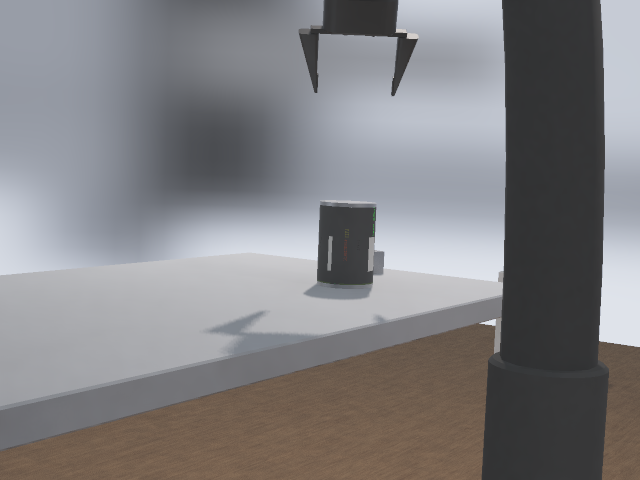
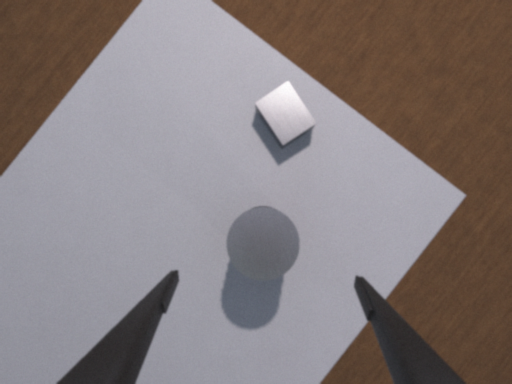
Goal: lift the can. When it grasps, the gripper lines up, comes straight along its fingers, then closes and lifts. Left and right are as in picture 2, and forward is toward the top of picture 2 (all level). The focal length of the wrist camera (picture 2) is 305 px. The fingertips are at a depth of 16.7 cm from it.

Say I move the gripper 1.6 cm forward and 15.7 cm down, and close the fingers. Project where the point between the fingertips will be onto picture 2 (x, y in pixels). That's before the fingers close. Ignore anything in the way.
(264, 226)

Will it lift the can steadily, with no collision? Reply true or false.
true

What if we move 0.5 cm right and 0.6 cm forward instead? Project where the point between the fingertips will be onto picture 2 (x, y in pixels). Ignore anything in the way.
(275, 267)

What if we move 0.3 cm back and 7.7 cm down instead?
(265, 257)

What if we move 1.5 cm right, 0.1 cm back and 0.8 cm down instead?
(292, 276)

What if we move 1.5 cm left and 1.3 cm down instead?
(240, 272)

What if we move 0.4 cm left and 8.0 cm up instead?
(252, 347)

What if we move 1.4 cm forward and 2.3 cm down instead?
(265, 246)

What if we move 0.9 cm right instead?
(281, 277)

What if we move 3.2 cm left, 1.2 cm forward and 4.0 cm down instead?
(219, 244)
